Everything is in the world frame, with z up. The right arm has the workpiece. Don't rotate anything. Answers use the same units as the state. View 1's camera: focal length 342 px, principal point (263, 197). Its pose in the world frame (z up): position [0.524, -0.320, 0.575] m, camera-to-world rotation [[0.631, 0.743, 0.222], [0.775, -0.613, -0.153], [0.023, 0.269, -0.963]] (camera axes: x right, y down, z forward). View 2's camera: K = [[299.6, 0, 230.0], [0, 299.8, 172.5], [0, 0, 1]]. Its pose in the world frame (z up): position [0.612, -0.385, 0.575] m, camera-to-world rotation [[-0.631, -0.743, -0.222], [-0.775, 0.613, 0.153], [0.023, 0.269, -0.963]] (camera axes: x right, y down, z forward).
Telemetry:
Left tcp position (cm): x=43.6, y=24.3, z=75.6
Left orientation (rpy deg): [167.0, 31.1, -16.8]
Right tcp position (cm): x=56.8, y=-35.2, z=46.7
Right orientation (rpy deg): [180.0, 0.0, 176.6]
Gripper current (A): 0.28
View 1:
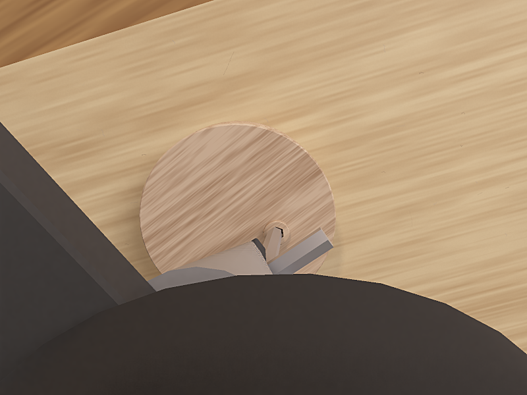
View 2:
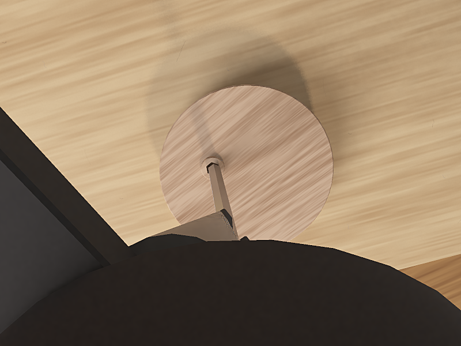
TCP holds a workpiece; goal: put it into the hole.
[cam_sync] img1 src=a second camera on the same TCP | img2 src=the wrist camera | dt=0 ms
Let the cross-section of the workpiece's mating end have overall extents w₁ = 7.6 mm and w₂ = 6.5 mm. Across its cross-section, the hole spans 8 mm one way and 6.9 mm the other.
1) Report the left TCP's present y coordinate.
24.3

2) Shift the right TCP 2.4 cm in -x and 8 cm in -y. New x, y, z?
x=54.4, y=-43.2, z=46.7
